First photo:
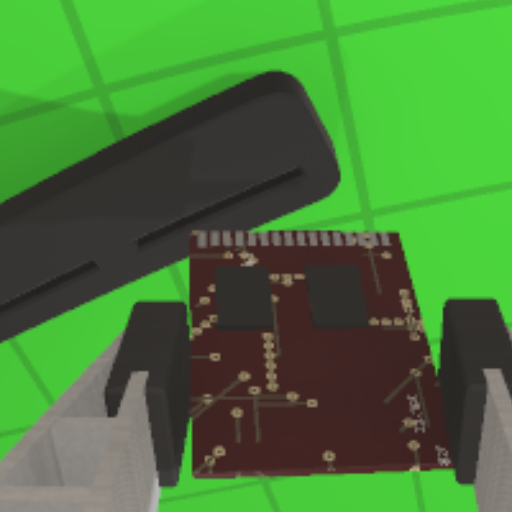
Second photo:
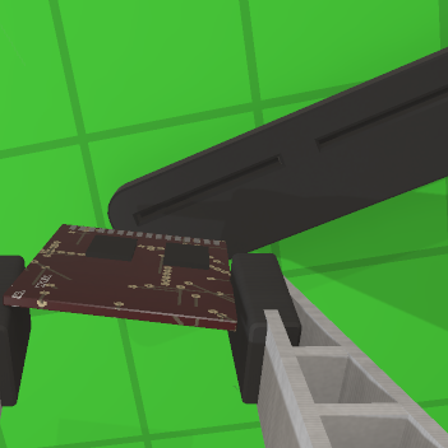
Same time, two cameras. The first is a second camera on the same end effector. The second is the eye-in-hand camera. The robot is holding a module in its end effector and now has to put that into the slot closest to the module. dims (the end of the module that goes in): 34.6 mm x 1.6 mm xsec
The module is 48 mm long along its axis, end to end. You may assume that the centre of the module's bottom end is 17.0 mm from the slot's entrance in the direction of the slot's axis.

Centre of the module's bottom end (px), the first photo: [295, 233]
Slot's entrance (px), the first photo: [215, 210]
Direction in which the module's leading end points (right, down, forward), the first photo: [-0.11, -0.75, 0.66]
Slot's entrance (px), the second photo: [207, 191]
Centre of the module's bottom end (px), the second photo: [143, 236]
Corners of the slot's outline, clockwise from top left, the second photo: [136, 215], [278, 157], [281, 165], [139, 223]
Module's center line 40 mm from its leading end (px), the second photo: [124, 296]
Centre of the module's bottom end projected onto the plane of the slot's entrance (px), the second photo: [149, 218]
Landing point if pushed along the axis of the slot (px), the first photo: [286, 175]

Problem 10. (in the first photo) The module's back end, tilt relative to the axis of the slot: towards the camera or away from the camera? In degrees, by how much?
Away, 1°

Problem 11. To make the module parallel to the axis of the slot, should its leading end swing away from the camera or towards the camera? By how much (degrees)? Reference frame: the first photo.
Away, 1°

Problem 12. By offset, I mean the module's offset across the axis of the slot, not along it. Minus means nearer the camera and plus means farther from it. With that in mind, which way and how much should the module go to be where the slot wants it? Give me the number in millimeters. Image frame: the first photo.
+6 mm

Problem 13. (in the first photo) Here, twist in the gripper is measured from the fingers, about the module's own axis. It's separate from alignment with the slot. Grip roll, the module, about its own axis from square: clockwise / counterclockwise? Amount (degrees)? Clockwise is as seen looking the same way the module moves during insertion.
Clockwise, 5°

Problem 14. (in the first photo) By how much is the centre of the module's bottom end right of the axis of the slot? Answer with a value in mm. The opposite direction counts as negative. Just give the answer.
13

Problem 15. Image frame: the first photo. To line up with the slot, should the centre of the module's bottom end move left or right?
Left

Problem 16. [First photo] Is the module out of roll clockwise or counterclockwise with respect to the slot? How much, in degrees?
Clockwise, 29°

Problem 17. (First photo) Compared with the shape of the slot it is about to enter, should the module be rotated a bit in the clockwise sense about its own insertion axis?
No

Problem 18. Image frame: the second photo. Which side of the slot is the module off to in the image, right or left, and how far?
Left, 13 mm
